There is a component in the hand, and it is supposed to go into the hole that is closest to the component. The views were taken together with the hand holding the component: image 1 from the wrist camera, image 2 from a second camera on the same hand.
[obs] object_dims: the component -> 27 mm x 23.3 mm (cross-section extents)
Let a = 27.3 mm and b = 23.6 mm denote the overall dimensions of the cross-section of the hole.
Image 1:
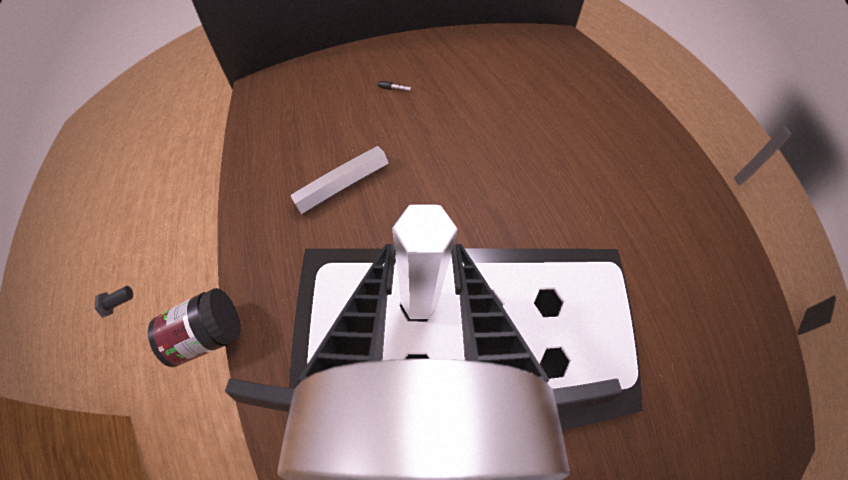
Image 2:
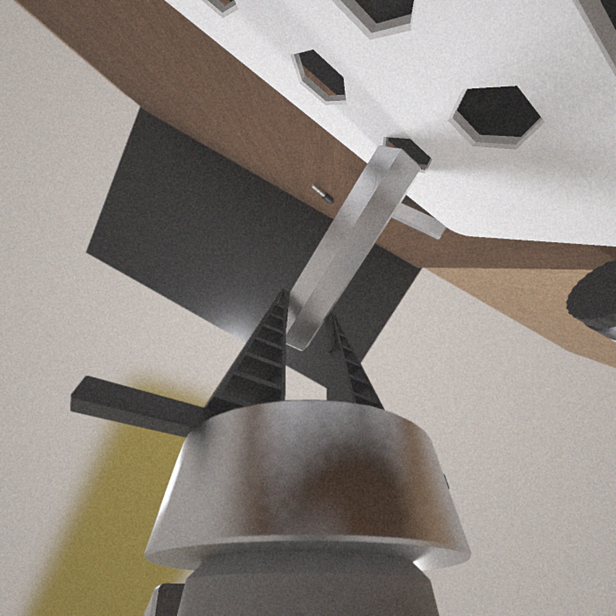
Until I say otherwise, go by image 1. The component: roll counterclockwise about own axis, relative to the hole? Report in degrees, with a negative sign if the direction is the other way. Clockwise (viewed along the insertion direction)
0

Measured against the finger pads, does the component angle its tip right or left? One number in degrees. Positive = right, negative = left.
-2

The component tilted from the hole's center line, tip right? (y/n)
no
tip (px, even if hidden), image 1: (419, 304)
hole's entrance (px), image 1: (417, 305)
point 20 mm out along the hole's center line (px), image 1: (417, 297)
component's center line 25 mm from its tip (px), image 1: (420, 293)
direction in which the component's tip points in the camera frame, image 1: [-0.03, 0.44, 0.90]
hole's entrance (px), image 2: (405, 155)
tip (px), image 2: (398, 161)
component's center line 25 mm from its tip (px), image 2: (370, 206)
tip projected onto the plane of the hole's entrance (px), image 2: (403, 153)
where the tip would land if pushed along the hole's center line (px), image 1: (419, 305)

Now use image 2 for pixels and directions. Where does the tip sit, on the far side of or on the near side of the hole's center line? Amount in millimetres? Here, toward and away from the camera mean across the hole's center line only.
1 mm to the near side
